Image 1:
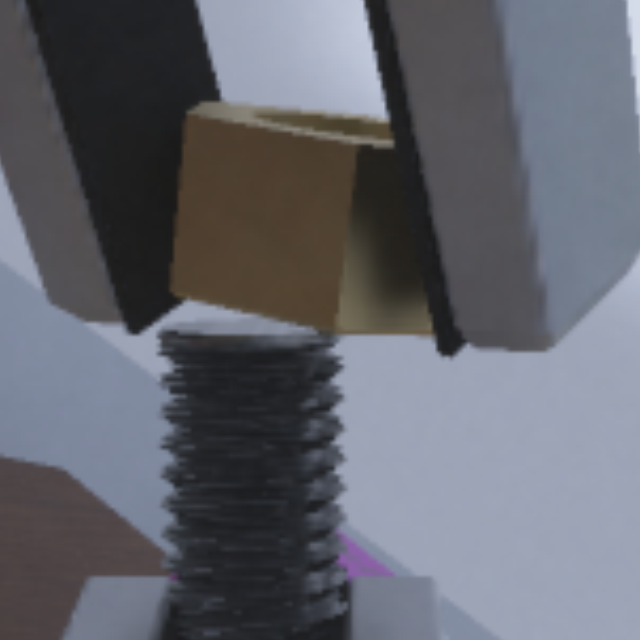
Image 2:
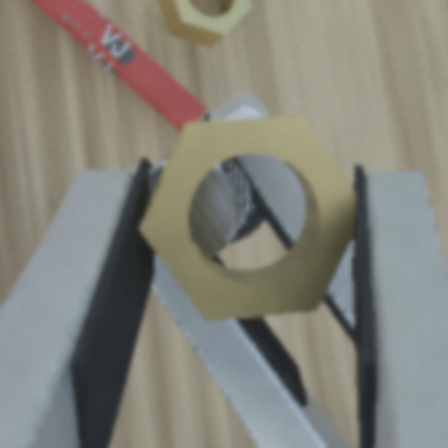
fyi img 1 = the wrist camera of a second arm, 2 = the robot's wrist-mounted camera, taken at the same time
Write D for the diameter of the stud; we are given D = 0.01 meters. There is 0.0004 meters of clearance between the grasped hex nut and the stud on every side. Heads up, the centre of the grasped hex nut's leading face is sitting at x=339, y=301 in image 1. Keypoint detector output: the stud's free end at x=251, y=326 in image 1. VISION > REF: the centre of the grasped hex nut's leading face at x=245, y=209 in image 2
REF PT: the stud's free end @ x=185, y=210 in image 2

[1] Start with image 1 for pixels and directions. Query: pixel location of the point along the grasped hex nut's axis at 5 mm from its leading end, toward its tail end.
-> x=352, y=200

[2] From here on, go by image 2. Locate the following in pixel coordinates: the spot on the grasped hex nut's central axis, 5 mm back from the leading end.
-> x=250, y=215

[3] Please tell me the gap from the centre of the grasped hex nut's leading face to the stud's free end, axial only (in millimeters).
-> 2

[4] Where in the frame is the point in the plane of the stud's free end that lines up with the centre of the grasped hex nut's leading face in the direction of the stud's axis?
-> x=246, y=208

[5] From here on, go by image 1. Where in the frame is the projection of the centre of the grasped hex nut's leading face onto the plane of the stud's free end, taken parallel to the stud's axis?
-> x=340, y=331

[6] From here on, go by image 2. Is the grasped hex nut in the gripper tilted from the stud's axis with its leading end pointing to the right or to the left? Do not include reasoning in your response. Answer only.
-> Left

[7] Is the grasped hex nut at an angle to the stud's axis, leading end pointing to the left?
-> Yes

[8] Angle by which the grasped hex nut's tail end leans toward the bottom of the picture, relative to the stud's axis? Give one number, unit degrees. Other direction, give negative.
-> 0
